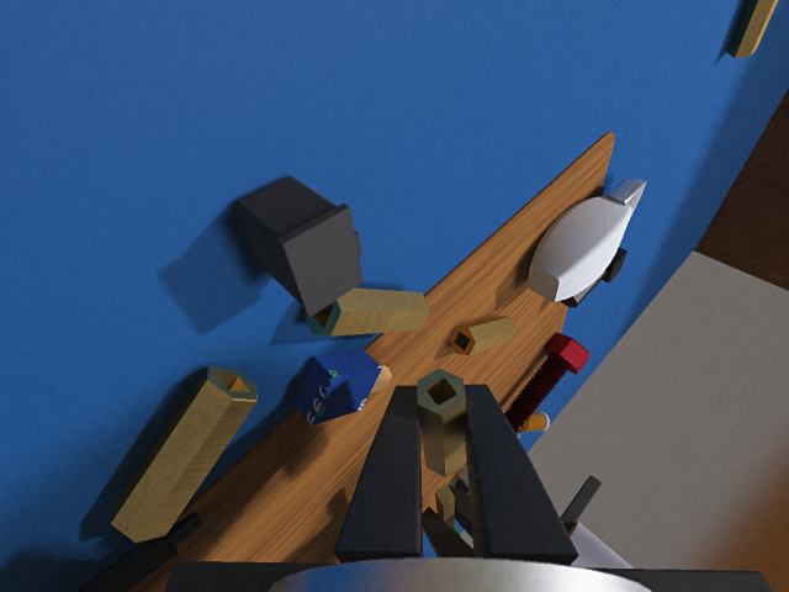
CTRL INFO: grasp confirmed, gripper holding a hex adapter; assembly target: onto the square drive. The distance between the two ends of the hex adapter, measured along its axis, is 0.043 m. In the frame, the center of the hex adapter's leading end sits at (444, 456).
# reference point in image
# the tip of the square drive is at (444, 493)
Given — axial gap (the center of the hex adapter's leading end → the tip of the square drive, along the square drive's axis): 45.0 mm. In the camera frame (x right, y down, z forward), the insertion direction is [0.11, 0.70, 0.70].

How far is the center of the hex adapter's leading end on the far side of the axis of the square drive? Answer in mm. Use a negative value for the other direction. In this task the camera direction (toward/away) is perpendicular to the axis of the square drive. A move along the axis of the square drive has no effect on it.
-3
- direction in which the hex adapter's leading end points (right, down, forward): [0.11, 0.70, 0.70]
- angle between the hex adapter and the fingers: 89°
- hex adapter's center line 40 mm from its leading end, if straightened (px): (441, 397)
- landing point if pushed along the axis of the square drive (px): (446, 500)
